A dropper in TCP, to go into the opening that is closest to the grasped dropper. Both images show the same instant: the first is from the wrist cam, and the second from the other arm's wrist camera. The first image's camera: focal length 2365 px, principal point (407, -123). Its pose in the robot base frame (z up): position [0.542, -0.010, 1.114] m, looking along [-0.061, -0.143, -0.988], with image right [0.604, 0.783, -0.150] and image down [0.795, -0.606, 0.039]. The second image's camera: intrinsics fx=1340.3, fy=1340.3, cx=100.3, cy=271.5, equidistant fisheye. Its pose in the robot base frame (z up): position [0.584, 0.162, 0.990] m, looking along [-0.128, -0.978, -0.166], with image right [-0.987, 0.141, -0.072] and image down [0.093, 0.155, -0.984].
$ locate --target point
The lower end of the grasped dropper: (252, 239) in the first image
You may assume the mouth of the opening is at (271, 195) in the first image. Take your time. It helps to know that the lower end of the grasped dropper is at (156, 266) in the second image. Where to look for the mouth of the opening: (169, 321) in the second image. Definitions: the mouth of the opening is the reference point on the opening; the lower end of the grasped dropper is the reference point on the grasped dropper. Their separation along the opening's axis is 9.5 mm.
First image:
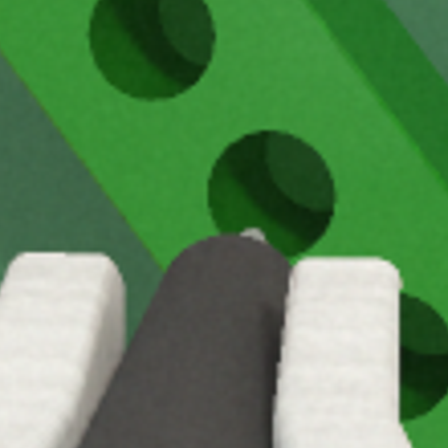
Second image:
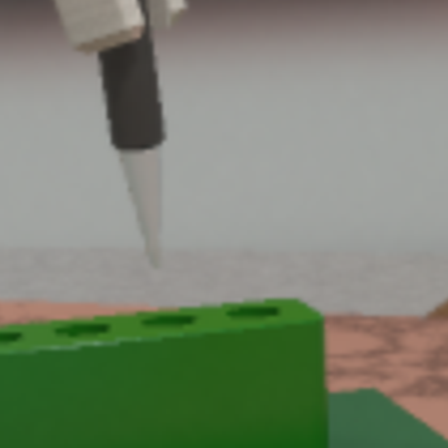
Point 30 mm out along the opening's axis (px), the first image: (169, 279)
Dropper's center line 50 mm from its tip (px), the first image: (188, 432)
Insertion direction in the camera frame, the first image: [0.15, -0.04, 0.99]
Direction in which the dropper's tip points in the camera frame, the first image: [0.00, -0.04, 1.00]
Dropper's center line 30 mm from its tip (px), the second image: (131, 92)
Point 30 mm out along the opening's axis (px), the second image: (157, 144)
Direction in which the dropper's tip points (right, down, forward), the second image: [0.14, 0.94, 0.30]
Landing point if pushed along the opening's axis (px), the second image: (159, 321)
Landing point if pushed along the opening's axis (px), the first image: (280, 215)
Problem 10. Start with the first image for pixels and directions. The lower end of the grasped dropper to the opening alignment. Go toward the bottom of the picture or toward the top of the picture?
Up
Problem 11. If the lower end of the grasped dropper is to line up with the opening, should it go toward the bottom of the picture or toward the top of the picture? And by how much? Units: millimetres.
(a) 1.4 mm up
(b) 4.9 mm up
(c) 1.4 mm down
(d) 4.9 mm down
a
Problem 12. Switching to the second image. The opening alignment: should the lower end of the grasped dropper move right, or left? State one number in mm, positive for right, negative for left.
1.6
